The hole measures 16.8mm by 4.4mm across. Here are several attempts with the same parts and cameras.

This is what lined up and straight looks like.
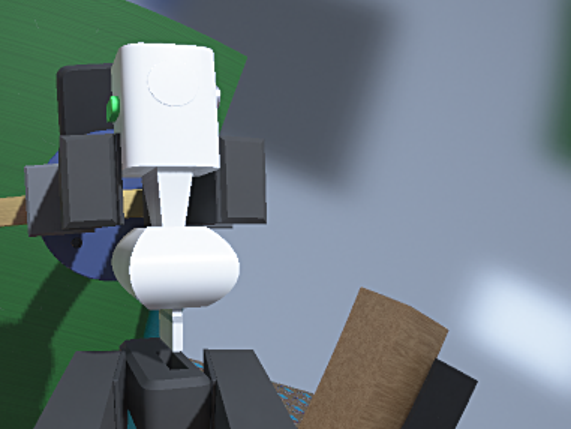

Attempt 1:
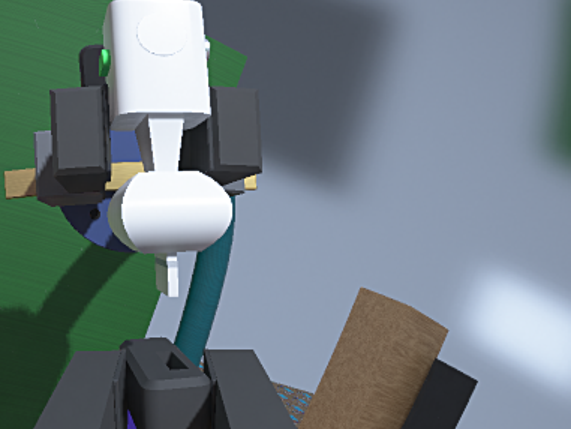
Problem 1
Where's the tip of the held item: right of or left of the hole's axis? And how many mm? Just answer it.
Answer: Left, 1 mm

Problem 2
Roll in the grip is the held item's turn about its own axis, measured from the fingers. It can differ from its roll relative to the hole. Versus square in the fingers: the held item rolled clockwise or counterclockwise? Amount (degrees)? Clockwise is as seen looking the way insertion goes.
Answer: Counterclockwise, 5 degrees
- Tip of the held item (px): (166, 292)

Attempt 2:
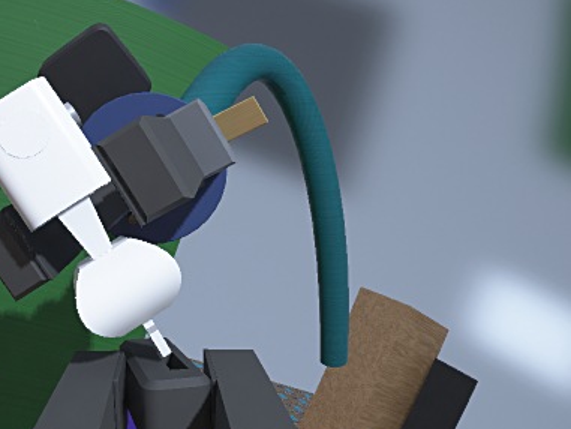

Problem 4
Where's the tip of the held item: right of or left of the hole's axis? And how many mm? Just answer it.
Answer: Left, 2 mm

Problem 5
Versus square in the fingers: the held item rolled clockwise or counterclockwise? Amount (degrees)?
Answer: Counterclockwise, 22 degrees
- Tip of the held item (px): (161, 347)
